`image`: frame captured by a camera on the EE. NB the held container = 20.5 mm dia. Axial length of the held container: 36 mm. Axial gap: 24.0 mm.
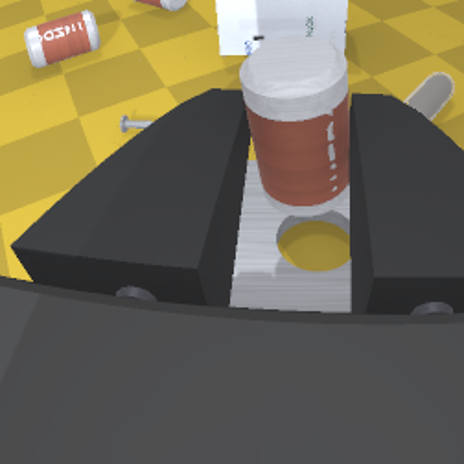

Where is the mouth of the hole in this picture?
(317, 237)

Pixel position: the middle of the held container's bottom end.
(307, 188)

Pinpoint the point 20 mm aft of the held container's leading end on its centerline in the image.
(299, 121)

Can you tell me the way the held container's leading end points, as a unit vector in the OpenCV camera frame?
[0.11, 0.76, 0.64]

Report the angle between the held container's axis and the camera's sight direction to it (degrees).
43

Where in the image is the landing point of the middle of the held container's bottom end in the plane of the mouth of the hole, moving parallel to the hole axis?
(305, 249)

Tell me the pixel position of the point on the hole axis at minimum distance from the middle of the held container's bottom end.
(321, 176)

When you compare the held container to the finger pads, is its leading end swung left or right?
right

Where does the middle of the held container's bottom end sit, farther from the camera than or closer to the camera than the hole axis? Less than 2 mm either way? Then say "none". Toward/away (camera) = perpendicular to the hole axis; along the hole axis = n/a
closer

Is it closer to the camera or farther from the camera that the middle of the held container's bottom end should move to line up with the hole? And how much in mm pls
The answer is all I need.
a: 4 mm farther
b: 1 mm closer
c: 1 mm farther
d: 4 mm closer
a

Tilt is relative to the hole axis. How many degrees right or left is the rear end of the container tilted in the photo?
6° left.

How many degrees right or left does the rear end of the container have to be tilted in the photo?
6° right.

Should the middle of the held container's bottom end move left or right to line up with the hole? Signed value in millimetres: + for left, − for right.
-3

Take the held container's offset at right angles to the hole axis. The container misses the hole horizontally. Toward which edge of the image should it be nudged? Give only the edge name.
right
